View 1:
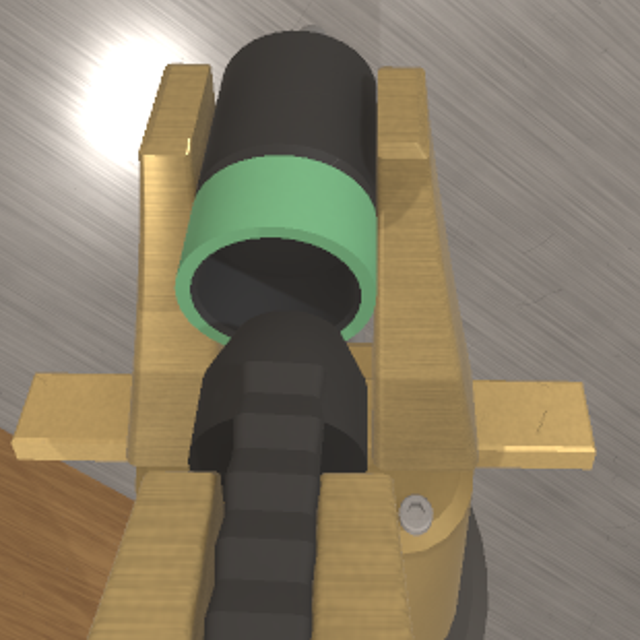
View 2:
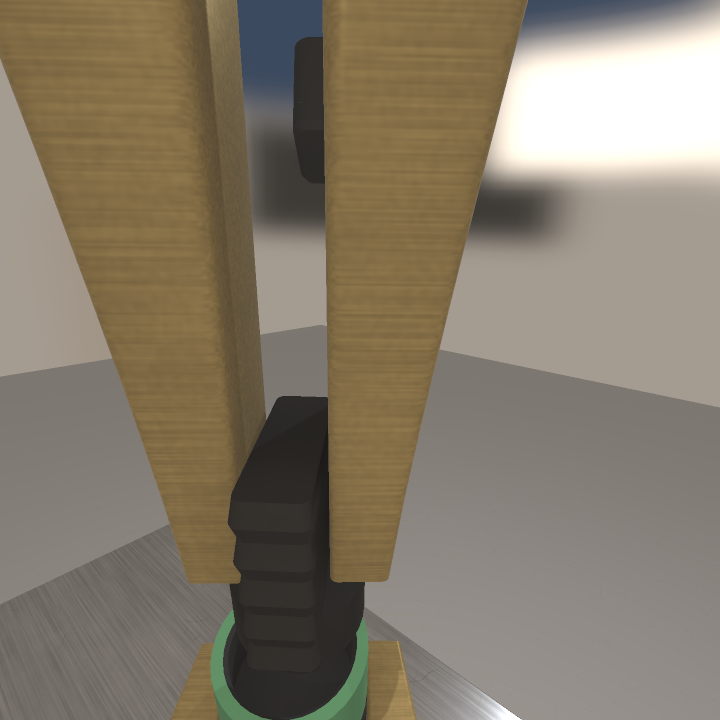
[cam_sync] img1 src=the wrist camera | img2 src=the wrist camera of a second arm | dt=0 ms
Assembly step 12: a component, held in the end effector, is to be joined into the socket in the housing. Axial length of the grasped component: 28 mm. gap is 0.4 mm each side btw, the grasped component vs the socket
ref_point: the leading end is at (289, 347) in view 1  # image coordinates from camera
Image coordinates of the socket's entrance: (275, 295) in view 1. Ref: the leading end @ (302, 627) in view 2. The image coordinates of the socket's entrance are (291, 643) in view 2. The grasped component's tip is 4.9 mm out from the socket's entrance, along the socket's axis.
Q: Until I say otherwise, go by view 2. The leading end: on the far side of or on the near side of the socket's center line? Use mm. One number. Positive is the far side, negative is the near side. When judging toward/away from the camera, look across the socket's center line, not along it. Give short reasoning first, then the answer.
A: View 2: leading end at (302, 627), socket at (291, 643)
View 1: leading end at (289, 347), socket at (275, 295)
Let g be the gap along the axis, d the offset away from view 2's camera, and s the offset to the right in view 2
s ≈ 1.5 mm
In view 2 it looks 1.4 mm out along the axis: 0.55 g + 0.84 d - 0.02 s = 1.4
In view 1 it looks 4.5 mm out along the axis: 0.81 g - 0.56 d - 0.17 s = 4.5
Solving: g = 4.9 mm, d = -1.5 mm
Final answer: -1.5
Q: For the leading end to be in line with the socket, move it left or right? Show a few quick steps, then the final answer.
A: Leading end at (302, 627), socket at (291, 643)
Gap along the axis ≈ 4.9 mm
Pushed straight in, it lands at (303, 652)
Its miss has a component of 11.7 px right
Scale that way ≈ 7.68 px/mm
Offset = 11.7 / 7.68 = 1.5 mm
Final answer: left
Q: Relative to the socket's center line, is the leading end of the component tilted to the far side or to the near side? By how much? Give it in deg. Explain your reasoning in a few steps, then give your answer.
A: If it were straight, the component would be seen about 34° from end-on
It's seen about 35° from end-on
Its back end leans 35 - 34 = 1° to the far side, so its leading end points to the near side
Final answer: near side, 1°
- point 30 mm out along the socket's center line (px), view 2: (276, 460)
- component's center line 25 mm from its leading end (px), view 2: (292, 466)
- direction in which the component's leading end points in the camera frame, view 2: [-0.01, 0.92, 0.39]
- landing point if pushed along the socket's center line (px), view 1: (293, 303)
